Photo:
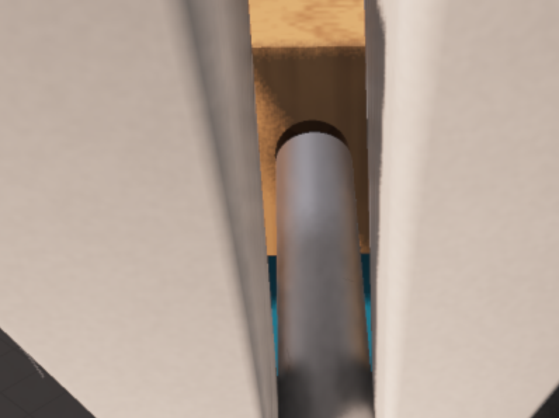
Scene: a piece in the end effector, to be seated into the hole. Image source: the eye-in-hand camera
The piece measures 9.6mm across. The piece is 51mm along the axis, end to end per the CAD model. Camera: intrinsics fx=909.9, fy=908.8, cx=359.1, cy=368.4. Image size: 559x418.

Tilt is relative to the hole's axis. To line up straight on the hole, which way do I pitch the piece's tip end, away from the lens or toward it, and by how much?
Away from the lens, 11°

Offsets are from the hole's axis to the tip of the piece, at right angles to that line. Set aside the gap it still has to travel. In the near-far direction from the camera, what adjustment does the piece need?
Move it farther from the camera.

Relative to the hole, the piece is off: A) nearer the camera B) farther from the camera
A

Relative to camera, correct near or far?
Far
